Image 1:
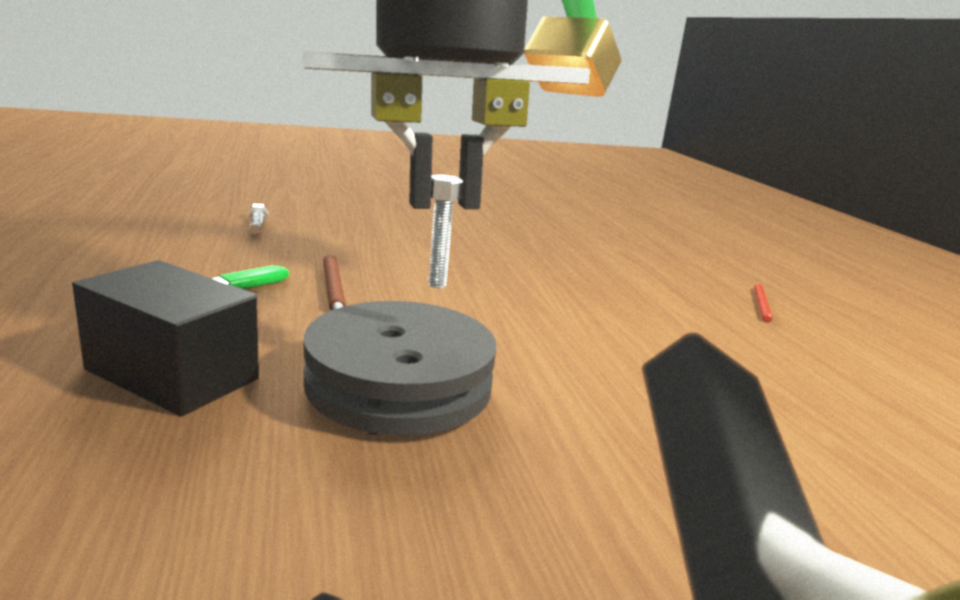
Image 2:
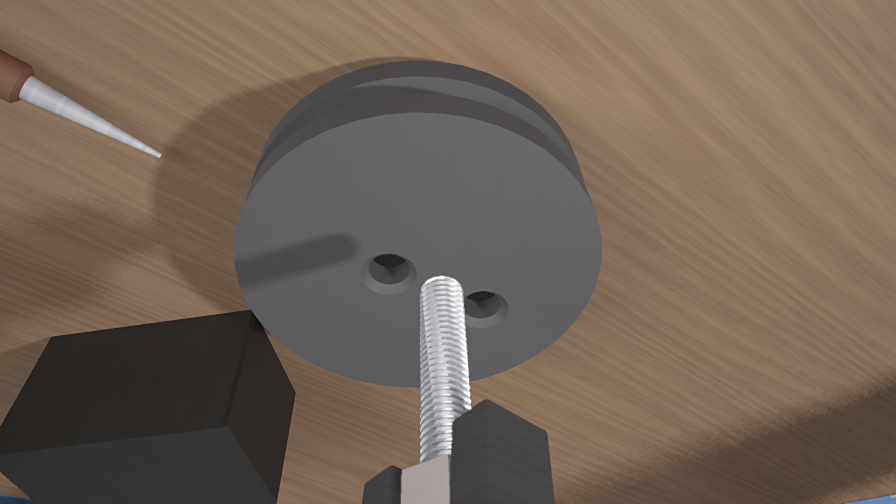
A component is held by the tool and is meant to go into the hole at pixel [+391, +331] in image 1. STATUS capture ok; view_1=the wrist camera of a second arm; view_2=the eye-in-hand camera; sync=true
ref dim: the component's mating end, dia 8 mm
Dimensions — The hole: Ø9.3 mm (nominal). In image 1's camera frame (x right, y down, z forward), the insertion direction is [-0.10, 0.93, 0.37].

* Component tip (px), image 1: (437, 285)
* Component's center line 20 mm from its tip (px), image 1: (440, 240)
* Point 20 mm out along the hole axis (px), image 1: (393, 288)
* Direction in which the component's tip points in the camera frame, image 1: [-0.10, 0.93, 0.35]
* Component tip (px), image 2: (441, 290)
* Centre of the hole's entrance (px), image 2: (388, 274)
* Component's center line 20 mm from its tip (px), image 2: (444, 375)
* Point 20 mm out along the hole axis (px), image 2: (385, 341)
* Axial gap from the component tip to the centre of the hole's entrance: 21.3 mm
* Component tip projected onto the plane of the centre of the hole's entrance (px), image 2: (438, 219)
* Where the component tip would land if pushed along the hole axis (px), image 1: (433, 330)
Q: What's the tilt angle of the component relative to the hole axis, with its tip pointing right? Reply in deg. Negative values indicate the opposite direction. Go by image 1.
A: 0
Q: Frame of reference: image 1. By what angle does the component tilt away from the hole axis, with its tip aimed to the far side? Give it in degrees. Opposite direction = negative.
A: -1
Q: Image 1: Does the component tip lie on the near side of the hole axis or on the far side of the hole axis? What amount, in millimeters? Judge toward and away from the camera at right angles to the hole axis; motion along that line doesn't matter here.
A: 3.9 mm to the far side
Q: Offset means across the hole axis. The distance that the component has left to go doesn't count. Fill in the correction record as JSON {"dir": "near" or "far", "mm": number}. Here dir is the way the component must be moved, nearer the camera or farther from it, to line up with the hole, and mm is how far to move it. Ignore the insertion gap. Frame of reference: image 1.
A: {"dir": "near", "mm": 3.9}
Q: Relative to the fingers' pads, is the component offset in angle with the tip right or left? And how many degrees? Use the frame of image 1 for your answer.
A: 2° left
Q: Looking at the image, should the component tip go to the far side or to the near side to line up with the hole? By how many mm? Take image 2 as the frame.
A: 15.6 mm to the far side
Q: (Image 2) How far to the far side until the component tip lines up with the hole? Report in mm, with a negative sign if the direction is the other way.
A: 15.6
